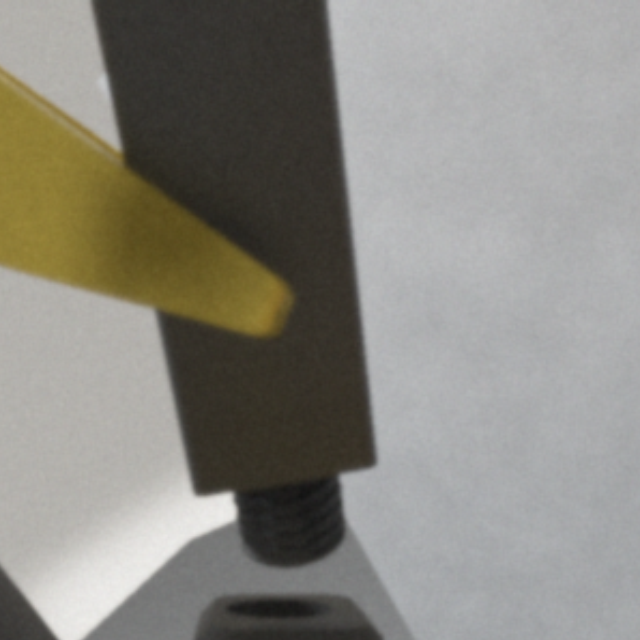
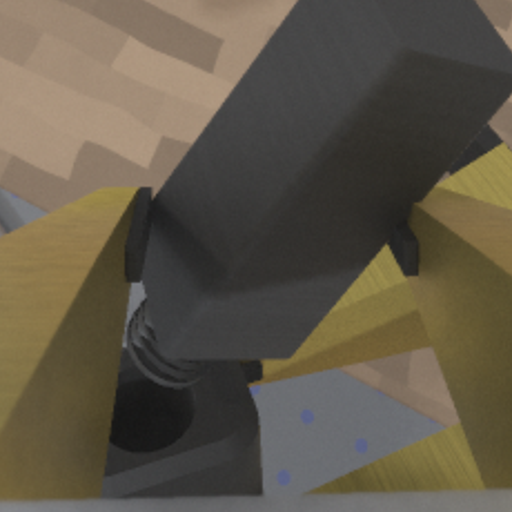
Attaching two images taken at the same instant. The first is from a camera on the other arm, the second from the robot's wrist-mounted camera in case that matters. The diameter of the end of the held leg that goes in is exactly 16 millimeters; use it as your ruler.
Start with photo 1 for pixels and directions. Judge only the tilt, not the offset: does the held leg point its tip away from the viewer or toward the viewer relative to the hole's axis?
away

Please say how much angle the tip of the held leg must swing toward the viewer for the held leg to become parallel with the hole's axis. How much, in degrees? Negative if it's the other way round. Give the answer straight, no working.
29

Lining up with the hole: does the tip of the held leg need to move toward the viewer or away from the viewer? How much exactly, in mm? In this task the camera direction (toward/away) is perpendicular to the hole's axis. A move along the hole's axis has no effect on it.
away, 5.2 mm

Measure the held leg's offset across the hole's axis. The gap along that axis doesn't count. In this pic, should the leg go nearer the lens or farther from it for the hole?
Farther

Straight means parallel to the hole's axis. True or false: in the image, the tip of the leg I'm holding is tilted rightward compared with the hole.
True

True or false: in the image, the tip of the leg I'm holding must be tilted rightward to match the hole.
False

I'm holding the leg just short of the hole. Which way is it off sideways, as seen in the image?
Right.

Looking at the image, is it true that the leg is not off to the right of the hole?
No
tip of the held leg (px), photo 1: (294, 538)
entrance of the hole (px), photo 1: (278, 608)
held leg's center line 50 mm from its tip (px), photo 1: (234, 160)
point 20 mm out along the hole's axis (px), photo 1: (280, 477)
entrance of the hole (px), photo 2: (146, 406)
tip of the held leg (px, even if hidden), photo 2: (167, 346)
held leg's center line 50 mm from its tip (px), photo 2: (320, 150)
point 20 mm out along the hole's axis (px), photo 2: (133, 332)
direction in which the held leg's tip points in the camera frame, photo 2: [-0.46, 0.71, 0.54]
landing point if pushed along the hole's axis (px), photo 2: (173, 387)
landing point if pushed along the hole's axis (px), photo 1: (293, 614)
